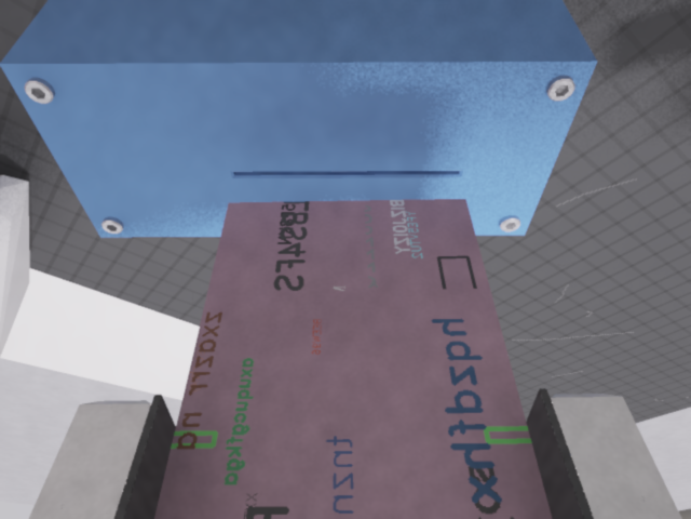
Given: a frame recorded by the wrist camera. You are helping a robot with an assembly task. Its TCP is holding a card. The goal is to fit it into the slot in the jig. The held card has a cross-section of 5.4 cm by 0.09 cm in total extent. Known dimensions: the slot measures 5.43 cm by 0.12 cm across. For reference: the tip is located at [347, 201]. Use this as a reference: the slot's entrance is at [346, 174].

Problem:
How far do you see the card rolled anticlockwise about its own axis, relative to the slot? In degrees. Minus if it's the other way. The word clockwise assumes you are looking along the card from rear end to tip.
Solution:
0.7

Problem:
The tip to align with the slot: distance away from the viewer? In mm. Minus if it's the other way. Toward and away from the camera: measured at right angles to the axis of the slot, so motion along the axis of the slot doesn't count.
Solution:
0.1

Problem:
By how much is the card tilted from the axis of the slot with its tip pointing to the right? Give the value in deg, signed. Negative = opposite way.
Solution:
-0.3

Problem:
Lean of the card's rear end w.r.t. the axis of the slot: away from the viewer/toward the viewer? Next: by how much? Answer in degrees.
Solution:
toward, 5.5°

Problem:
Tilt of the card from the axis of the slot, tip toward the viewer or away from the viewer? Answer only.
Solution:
away
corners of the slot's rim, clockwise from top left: [237, 173], [456, 172], [455, 175], [238, 177]
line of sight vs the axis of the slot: 42.3°
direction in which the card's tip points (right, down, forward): [-0.01, -0.72, 0.69]
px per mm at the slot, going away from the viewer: 3.1
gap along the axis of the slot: 9.2 mm
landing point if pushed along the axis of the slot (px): [346, 174]
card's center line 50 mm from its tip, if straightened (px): [349, 415]
